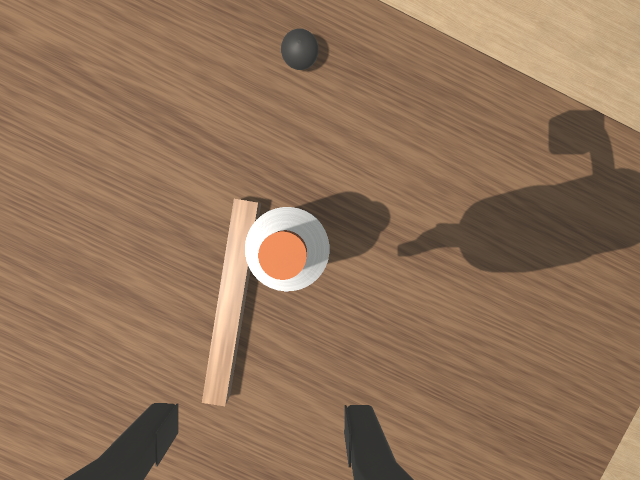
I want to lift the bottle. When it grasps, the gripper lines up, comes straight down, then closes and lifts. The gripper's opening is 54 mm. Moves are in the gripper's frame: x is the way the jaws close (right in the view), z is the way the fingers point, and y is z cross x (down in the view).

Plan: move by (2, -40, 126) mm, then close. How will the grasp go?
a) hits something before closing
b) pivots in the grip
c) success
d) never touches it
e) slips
c

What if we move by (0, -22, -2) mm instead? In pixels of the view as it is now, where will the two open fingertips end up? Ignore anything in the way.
(176, 352) and (346, 354)

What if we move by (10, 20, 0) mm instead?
(208, 478) and (372, 479)

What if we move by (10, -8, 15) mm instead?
(220, 376) and (369, 378)

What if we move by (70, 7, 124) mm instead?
(355, 331) and (441, 332)
